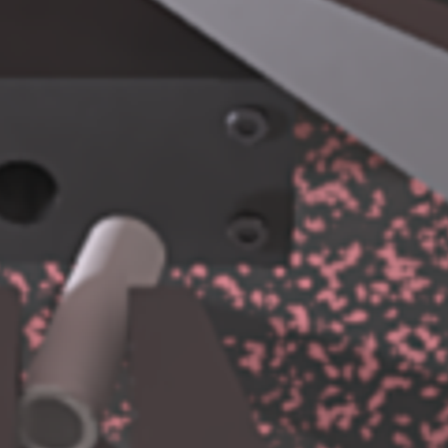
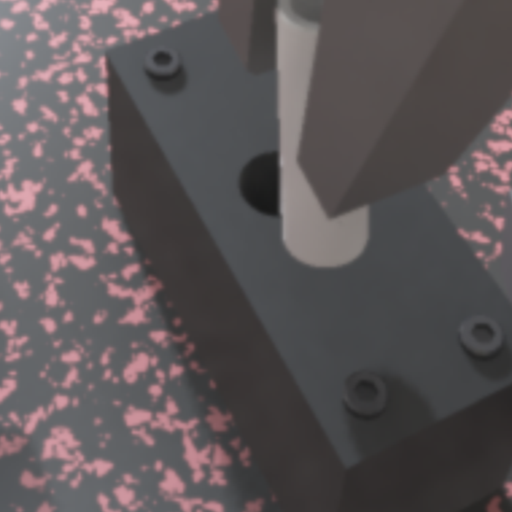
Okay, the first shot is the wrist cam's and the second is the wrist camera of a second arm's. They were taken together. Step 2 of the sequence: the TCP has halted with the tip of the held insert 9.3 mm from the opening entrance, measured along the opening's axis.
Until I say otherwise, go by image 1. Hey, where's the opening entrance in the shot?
(21, 192)
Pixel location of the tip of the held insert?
(126, 251)
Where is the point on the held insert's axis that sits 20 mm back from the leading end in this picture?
(82, 354)
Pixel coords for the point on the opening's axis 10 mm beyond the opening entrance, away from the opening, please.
(11, 237)
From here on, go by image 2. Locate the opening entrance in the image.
(277, 183)
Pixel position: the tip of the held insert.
(325, 233)
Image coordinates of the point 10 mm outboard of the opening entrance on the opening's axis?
(282, 131)
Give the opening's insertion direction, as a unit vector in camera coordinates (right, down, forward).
[-0.04, 0.72, 0.70]
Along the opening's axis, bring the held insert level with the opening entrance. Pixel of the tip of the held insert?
(318, 280)
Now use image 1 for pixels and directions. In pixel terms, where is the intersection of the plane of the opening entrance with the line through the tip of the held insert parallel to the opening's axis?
(131, 208)
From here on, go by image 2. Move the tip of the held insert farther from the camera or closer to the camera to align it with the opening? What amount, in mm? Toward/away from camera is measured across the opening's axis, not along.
11.9 mm farther
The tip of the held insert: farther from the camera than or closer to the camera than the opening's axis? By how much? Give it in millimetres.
11.9 mm closer
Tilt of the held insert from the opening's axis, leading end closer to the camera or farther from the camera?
Closer
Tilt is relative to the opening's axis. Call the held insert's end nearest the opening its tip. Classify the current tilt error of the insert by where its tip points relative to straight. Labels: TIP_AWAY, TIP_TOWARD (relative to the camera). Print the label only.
TIP_TOWARD
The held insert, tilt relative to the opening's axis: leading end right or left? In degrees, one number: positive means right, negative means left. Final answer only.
5
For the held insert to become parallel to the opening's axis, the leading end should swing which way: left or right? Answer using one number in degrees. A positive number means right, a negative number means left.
-5
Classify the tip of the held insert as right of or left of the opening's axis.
Right
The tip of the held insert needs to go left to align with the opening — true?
Yes
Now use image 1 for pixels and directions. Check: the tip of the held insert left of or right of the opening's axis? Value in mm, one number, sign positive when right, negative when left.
13.3
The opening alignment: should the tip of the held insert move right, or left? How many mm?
13.3 mm left
